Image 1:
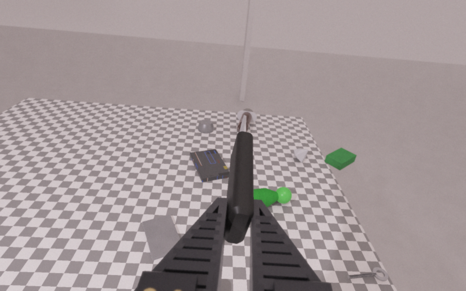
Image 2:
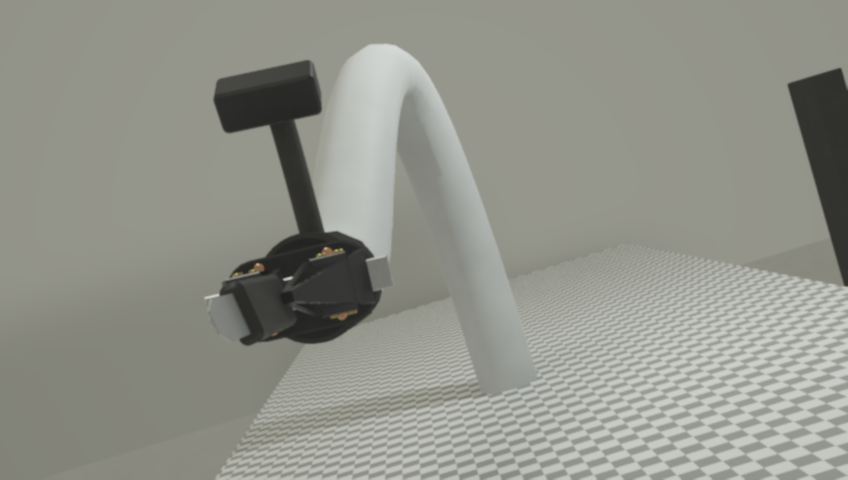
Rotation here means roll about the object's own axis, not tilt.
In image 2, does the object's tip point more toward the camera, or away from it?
Toward
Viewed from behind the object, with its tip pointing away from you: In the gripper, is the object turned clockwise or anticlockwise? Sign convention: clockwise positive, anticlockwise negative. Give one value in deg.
12
